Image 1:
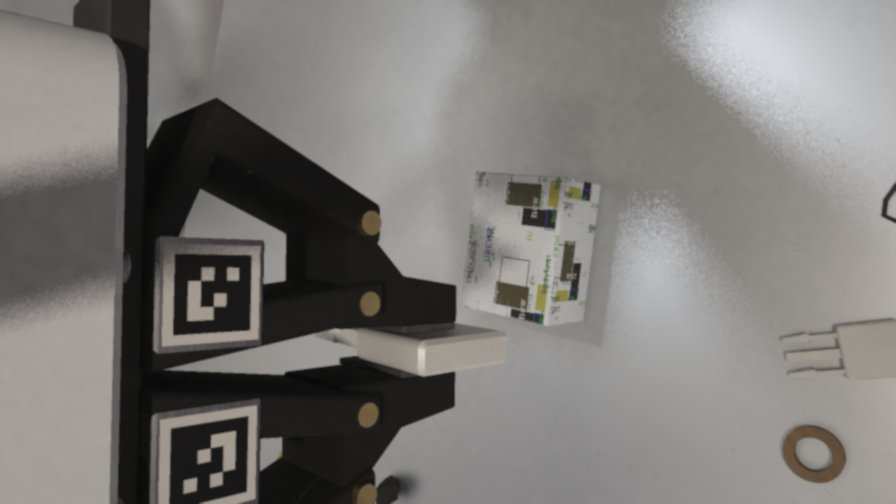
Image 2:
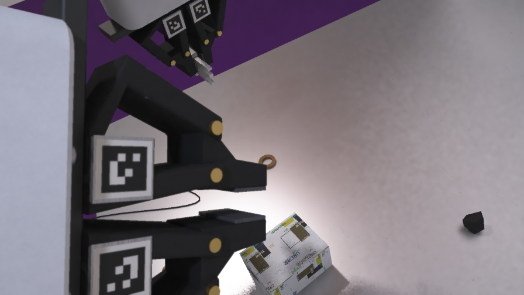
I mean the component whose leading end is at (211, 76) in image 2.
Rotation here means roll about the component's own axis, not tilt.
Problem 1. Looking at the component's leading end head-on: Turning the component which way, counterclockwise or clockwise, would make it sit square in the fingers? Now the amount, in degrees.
counterclockwise, 1.5°

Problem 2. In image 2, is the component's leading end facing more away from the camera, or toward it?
toward
